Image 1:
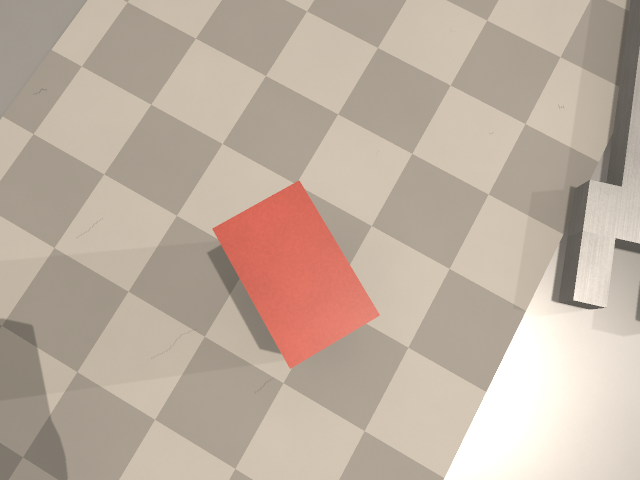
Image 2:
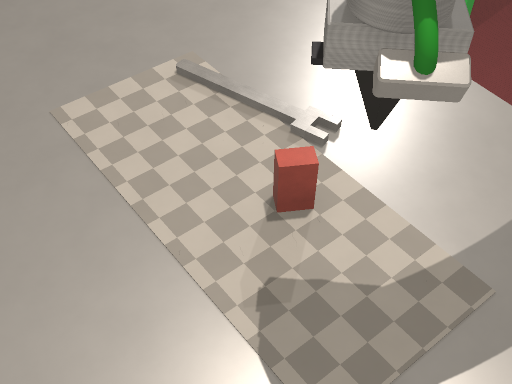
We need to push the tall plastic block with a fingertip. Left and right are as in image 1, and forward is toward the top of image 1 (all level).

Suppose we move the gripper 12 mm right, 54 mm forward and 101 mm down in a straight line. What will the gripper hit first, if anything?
Nothing
